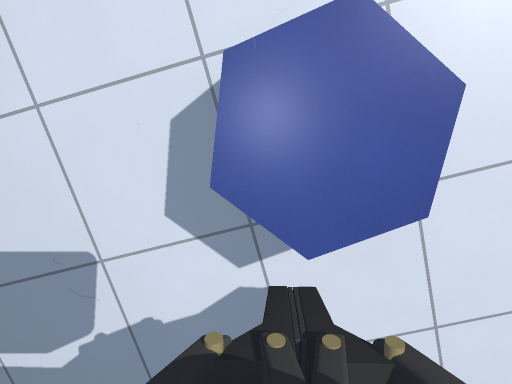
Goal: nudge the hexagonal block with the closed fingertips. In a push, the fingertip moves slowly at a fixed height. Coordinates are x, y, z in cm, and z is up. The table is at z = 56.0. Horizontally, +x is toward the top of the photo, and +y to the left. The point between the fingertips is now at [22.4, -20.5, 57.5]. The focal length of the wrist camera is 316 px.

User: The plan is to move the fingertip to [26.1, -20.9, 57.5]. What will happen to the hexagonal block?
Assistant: It slides along with almost no turn.

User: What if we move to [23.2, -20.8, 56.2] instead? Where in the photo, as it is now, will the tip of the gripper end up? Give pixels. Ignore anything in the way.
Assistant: [299, 269]
